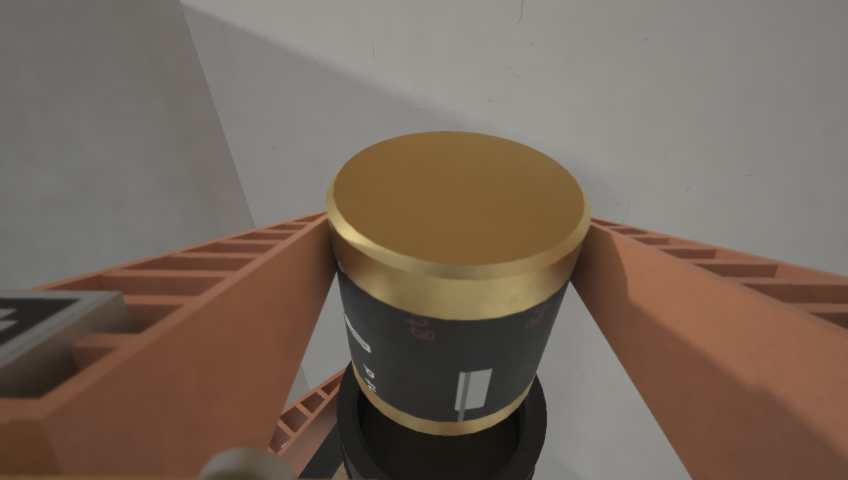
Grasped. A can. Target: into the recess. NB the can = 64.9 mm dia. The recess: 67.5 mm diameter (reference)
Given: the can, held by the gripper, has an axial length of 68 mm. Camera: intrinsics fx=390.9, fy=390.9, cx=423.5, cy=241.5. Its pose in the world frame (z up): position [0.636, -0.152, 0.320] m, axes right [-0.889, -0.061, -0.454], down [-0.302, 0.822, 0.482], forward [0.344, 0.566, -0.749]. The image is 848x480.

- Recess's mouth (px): (441, 393)
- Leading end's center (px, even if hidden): (443, 346)
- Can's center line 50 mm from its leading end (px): (452, 238)
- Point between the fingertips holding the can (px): (450, 234)
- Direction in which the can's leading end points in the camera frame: [-0.02, 0.77, 0.64]
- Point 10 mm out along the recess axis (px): (442, 380)
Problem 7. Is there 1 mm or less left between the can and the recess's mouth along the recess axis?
No
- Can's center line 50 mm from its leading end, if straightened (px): (450, 239)
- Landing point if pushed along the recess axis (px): (439, 387)
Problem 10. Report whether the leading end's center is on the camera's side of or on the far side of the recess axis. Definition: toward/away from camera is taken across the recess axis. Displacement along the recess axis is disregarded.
Far side
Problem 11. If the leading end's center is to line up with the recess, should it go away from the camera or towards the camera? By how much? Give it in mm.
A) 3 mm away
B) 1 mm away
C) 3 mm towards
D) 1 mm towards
C
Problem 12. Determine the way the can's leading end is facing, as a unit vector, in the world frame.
[0.00, 1.00, -0.10]
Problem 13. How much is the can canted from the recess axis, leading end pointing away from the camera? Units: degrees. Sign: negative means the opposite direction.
0
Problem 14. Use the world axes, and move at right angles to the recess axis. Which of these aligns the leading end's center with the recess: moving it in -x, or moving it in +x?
-x
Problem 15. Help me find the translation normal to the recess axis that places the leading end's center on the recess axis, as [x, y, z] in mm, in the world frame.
[-1.6, 0.2, 2.1]
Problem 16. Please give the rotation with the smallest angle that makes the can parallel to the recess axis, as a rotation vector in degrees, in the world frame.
[0, 0, 0]
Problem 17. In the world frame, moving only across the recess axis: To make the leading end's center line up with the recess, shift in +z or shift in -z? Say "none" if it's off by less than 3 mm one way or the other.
none
